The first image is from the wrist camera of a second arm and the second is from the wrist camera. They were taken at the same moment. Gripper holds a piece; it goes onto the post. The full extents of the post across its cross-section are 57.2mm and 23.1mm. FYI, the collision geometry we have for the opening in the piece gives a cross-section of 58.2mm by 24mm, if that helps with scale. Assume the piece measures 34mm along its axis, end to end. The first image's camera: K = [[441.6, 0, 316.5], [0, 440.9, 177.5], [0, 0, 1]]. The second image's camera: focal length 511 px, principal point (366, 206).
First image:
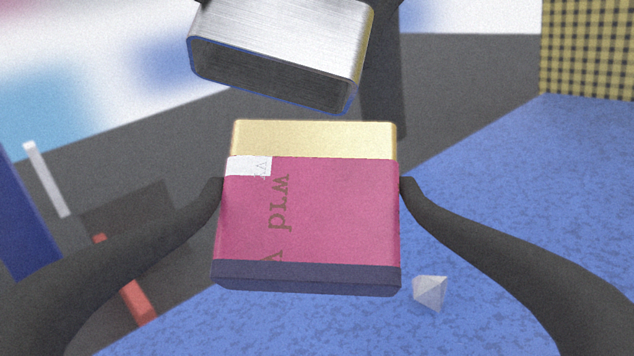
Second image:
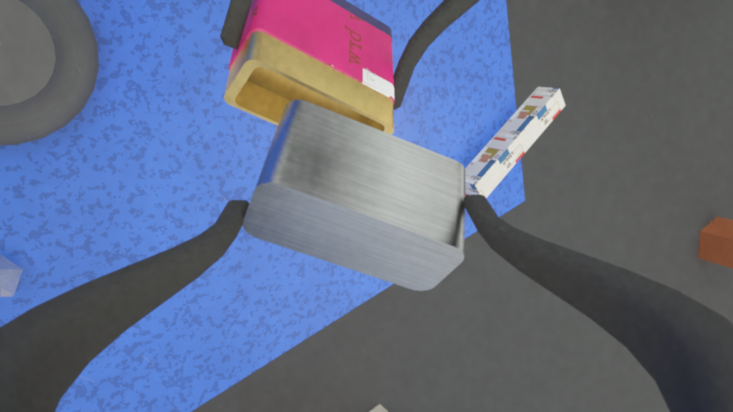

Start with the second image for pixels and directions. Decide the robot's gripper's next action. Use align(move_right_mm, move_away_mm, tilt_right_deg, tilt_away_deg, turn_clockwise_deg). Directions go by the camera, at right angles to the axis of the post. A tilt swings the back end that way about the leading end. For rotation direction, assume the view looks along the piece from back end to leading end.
align(-19.3, -0.3, 8, 5, 13)
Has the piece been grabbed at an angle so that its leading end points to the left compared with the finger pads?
No
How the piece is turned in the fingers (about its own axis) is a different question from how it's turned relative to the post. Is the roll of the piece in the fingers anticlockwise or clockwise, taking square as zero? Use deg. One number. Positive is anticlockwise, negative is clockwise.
-22
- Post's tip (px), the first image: (315, 136)
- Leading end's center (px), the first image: (271, 79)
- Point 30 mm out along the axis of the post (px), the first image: (319, 69)
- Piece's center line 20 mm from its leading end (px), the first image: (284, 36)
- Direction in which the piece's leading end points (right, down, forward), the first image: [-0.22, 0.91, -0.36]
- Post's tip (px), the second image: (312, 115)
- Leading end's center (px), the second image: (367, 159)
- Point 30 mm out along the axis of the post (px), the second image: (306, 185)
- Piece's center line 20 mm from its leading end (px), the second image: (359, 205)
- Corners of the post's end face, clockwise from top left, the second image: (249, 56), (398, 128), (361, 161), (220, 101)
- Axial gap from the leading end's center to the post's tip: 18.1 mm
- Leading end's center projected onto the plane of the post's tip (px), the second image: (367, 118)
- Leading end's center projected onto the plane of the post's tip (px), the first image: (266, 122)
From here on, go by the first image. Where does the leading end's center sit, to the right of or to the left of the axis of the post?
Left
